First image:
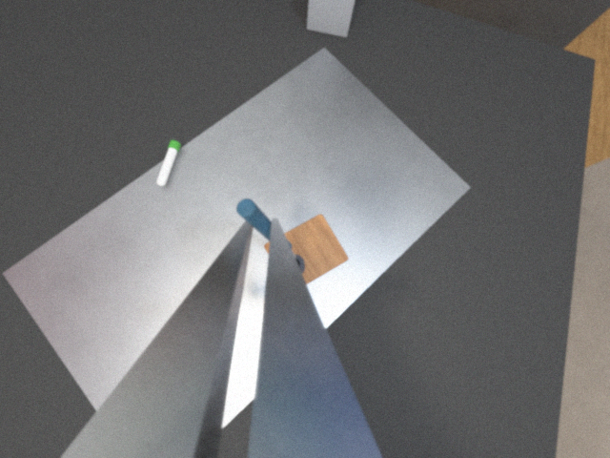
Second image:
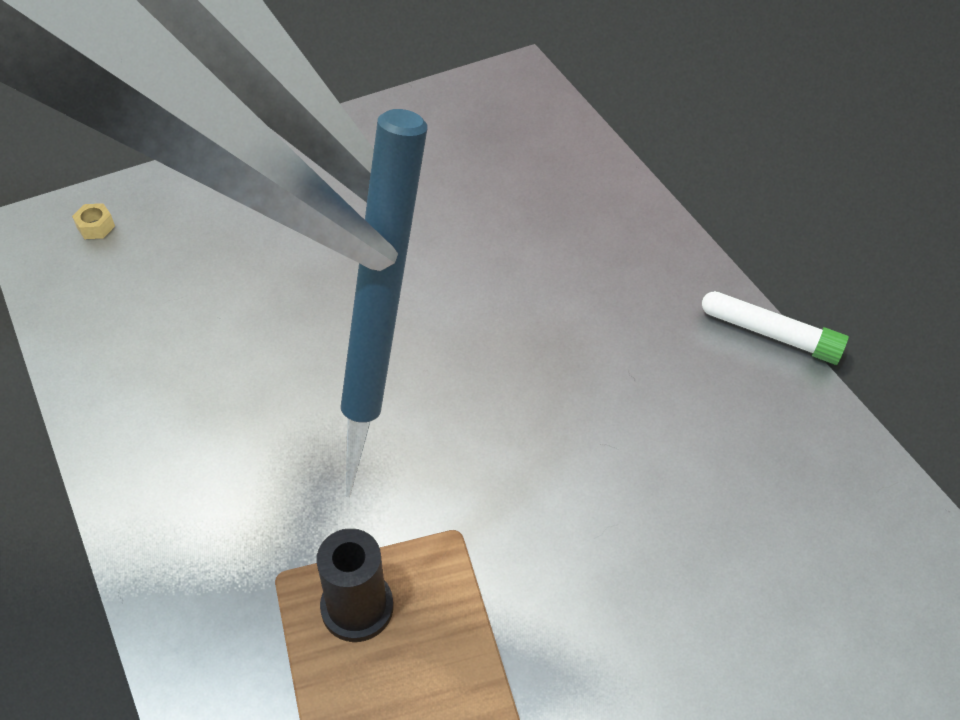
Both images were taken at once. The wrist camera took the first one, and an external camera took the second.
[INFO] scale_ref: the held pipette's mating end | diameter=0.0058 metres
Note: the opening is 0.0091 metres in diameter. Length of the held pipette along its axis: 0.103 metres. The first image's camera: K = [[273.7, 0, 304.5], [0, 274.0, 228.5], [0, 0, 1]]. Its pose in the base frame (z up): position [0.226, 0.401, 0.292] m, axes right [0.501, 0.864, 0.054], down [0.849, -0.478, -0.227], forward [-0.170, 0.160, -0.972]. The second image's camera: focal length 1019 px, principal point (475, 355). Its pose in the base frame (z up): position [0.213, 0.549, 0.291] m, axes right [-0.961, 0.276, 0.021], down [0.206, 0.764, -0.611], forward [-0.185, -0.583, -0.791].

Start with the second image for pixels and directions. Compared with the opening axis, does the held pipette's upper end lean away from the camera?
yes
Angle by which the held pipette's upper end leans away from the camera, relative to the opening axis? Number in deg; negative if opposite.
10
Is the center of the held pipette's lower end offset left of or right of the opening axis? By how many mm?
right, 2.3 mm
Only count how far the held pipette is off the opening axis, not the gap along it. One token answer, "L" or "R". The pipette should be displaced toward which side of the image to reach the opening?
L
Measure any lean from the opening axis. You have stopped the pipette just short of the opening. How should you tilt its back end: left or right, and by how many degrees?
Left, 12°
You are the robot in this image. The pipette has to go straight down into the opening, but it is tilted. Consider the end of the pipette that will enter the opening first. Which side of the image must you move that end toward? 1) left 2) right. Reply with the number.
2
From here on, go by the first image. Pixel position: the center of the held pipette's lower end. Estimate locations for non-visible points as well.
(295, 256)
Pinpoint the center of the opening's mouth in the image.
(295, 263)
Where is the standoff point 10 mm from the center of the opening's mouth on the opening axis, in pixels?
(295, 262)
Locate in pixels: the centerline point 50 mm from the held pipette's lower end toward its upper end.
(277, 239)
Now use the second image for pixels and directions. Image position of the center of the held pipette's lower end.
(348, 495)
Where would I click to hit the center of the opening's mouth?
(348, 557)
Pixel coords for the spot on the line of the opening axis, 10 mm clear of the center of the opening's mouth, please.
(345, 539)
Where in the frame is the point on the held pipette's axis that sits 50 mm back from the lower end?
(370, 341)
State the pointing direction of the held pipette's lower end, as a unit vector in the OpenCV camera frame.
[-0.18, 0.76, 0.63]
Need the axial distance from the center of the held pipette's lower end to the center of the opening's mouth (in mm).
33.1 mm
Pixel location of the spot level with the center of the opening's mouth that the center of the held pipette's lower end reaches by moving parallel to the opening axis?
(357, 556)
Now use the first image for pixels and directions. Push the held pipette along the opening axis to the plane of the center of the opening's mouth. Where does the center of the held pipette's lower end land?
(294, 261)
